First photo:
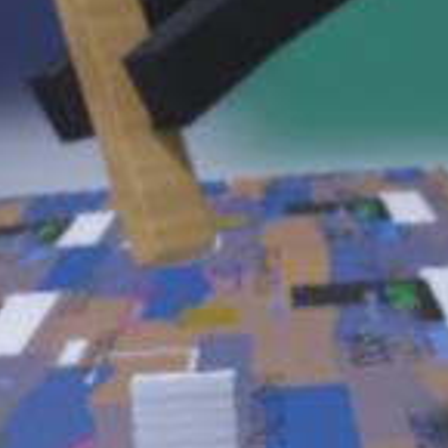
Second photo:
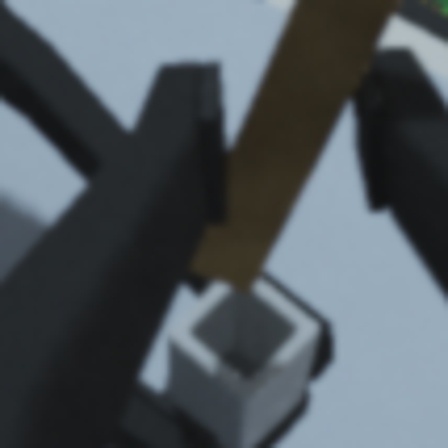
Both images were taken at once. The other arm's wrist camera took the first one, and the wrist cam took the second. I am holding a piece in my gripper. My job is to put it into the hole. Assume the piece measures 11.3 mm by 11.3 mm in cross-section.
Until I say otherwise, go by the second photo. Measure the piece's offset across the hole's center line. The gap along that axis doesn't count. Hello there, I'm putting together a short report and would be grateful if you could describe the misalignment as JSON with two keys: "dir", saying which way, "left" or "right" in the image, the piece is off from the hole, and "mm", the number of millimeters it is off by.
{"dir": "left", "mm": 4}

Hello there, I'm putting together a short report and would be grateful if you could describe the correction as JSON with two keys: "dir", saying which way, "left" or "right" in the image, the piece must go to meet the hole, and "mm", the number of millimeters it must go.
{"dir": "right", "mm": 4}

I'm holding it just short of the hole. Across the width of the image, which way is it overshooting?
To the left.

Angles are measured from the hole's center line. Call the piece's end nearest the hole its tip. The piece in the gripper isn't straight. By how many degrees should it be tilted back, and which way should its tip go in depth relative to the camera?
8°, tip away from the camera

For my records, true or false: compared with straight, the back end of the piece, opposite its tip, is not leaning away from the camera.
False

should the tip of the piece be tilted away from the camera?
yes

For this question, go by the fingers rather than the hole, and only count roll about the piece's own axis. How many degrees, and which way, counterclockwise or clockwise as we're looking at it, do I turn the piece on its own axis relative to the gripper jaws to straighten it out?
20 degrees counterclockwise

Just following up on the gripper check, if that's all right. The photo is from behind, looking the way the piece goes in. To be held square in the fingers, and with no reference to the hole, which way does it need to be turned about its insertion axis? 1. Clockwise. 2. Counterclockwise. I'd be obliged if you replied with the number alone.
2

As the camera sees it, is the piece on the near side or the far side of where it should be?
the far side

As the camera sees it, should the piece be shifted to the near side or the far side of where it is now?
the near side

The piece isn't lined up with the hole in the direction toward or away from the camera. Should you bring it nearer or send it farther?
Nearer

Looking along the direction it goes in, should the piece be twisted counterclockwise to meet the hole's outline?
No.

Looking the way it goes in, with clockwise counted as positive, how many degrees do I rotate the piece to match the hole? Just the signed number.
+23

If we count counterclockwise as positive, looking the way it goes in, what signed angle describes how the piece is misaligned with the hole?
23°

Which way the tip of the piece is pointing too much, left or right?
It points too much to the left.

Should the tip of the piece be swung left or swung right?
It should be swung right.

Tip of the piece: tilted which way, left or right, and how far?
11° to the left
